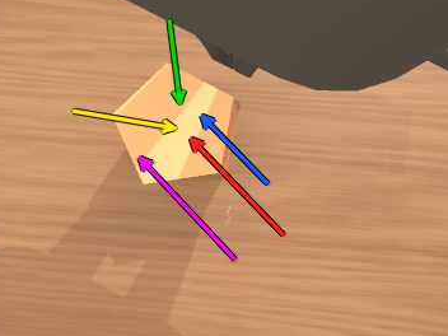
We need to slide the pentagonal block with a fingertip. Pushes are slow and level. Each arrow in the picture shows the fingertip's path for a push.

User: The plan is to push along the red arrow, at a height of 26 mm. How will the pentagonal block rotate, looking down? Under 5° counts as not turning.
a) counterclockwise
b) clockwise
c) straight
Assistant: c
